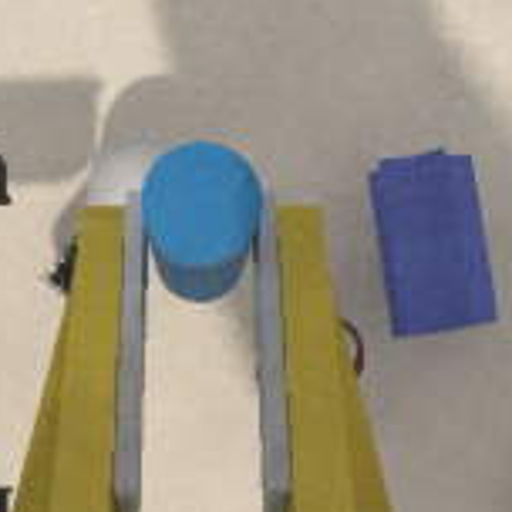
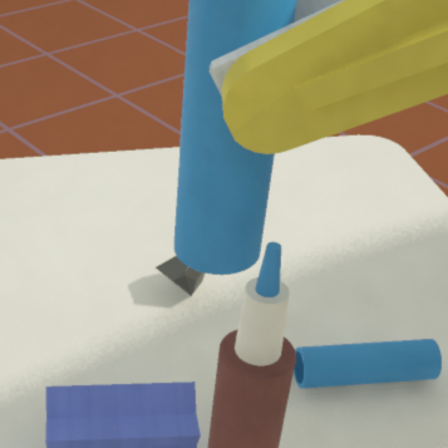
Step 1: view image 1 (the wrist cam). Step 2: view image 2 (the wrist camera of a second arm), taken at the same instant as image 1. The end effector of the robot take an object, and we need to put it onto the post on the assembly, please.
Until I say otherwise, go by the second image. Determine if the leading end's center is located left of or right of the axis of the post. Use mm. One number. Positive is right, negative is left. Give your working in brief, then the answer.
Leading end at (216, 250), post at (274, 246)
Gap along the axis ≈ 12.6 mm
Pushed straight on, it lands at (209, 319)
Its miss has a component of 54.2 px left
Scale that way ≈ 6.37 px/mm
Offset = 54.2 / 6.37 = 8.5 mm
Final answer: -8.5
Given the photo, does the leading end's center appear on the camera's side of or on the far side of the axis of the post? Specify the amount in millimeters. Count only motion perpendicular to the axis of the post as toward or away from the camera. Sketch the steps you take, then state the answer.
Leading end at (216, 250), post at (274, 246)
Gap along the axis ≈ 12.6 mm
Pushed straight on, it lands at (209, 319)
Its miss has a component of 80.9 px towards the camera
Scale that way ≈ 3.82 px/mm
Offset = 80.9 / 3.82 = 21.2 mm
Final answer: 21.2 mm to the camera's side
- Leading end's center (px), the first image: (200, 258)
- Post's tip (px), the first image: (338, 345)
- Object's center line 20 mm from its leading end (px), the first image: (200, 234)
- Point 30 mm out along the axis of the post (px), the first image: (369, 328)
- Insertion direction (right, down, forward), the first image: [0.00, 0.29, 0.96]
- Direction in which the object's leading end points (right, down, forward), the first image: [0.00, 0.29, 0.96]
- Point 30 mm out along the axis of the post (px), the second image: (300, 76)
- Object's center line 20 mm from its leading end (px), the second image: (230, 118)
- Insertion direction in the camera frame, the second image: [-0.04, 0.78, 0.62]
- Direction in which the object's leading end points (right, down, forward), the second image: [-0.04, 0.78, 0.62]
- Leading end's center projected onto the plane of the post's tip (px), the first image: (199, 270)
